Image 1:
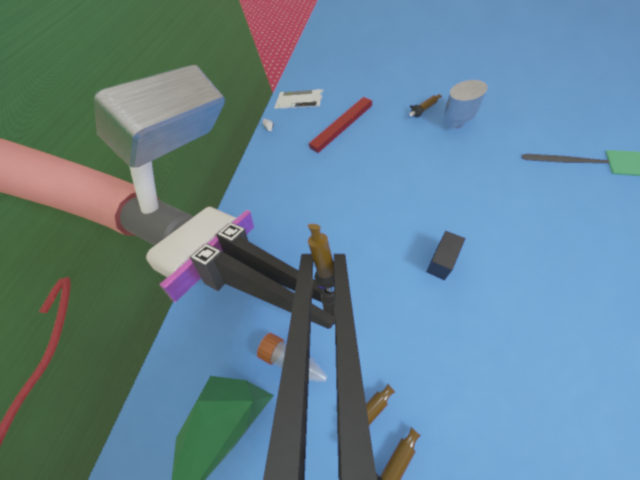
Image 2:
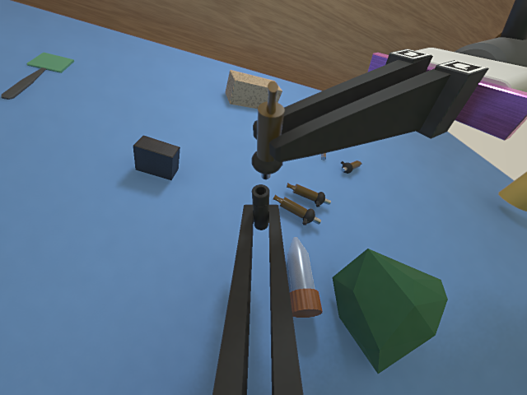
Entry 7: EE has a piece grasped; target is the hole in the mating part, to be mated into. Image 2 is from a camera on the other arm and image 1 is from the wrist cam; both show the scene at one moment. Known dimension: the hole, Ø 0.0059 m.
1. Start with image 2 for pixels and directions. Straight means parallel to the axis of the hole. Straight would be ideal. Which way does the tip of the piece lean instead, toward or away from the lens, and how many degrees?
Away from the lens, 5°

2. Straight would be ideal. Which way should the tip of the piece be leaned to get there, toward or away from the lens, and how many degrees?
Toward the lens, 5°

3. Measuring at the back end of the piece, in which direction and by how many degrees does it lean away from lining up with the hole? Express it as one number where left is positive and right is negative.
-2°

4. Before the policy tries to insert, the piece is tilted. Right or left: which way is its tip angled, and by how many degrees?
Left, 2 degrees

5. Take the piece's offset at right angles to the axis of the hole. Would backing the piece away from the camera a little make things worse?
Yes

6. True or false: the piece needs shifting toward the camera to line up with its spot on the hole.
True

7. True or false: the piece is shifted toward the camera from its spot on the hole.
False

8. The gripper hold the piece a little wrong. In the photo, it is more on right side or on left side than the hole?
Right side

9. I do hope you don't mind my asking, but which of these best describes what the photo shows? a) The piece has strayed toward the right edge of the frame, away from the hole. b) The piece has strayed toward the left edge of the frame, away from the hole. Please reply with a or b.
a
